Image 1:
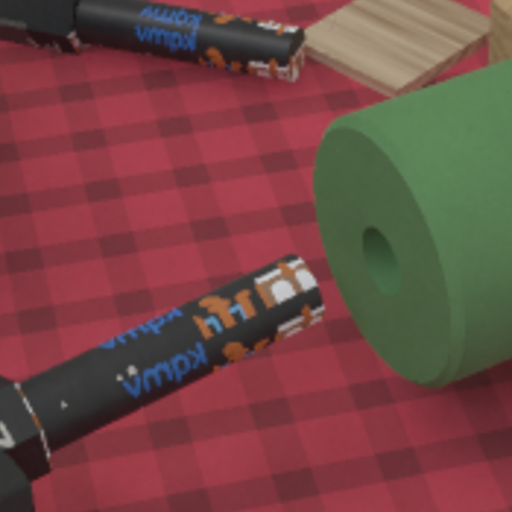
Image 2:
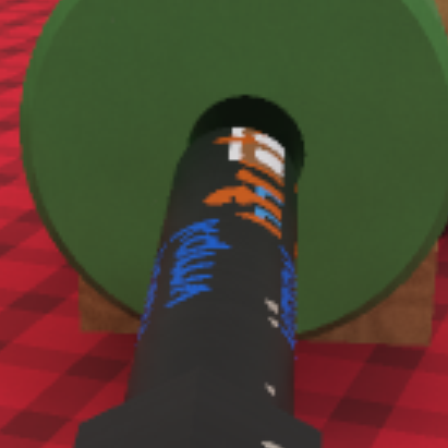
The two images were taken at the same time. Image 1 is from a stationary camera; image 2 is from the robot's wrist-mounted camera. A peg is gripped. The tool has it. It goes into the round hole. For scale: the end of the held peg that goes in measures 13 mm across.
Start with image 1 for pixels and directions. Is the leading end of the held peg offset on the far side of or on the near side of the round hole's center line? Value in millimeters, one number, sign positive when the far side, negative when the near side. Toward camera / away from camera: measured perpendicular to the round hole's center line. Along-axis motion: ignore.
-0.5
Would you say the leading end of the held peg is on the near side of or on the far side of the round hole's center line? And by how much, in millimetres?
near side, 0.5 mm
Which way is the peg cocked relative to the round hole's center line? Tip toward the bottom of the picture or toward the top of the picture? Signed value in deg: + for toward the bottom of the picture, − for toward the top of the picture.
-5.0
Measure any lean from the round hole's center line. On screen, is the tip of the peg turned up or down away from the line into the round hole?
up
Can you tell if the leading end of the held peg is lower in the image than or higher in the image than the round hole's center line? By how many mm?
higher, 0.7 mm
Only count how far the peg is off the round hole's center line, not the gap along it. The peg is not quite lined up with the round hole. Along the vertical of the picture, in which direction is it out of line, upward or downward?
Upward
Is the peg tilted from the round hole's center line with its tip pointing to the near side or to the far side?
near side
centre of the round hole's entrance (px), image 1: (381, 262)
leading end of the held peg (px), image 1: (305, 286)
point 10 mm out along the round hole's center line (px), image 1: (333, 280)
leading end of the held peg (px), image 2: (235, 186)
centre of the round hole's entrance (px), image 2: (245, 153)
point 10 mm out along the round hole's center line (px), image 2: (239, 178)
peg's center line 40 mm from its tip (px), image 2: (212, 380)
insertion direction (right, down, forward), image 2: [0.11, -0.39, 0.91]
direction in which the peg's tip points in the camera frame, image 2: [0.08, -0.48, 0.87]
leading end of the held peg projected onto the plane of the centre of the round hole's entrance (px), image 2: (245, 146)
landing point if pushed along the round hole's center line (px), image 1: (381, 258)
